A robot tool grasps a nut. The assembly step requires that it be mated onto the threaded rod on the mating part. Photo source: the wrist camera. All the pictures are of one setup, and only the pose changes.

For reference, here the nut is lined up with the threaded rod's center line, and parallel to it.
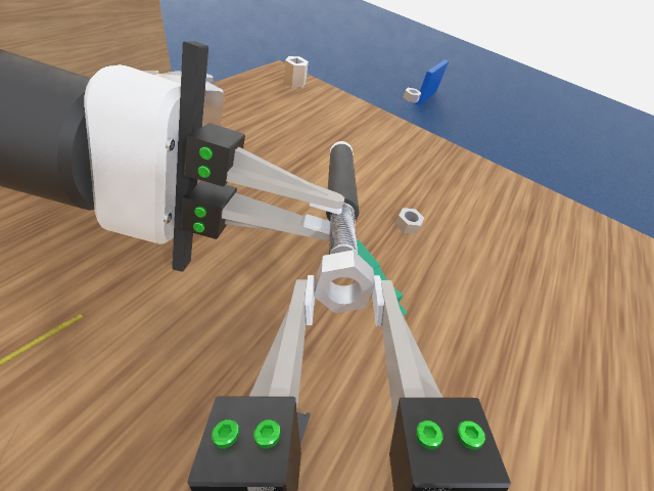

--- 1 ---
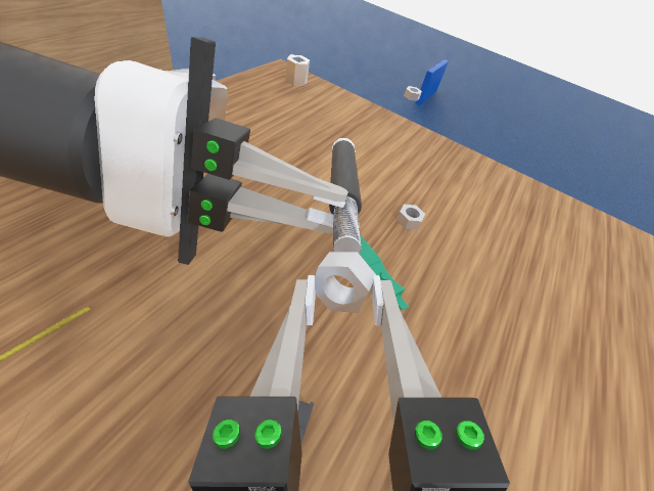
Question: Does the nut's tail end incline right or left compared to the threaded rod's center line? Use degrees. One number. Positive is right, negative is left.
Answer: -20

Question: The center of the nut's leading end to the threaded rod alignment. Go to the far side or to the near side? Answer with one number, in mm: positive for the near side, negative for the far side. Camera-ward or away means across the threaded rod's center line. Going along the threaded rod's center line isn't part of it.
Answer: 1

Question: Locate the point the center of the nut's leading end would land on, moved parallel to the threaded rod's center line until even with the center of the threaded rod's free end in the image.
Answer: x=347, y=251

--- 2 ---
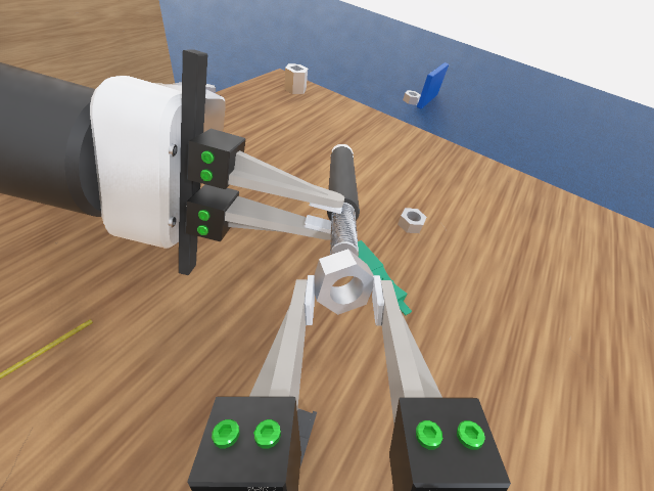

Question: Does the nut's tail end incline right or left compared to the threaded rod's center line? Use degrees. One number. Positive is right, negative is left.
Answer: 15

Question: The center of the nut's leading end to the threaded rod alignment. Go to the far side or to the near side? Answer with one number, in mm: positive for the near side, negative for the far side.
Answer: 0

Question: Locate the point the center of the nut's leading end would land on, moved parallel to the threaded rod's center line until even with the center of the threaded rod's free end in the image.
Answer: x=339, y=255
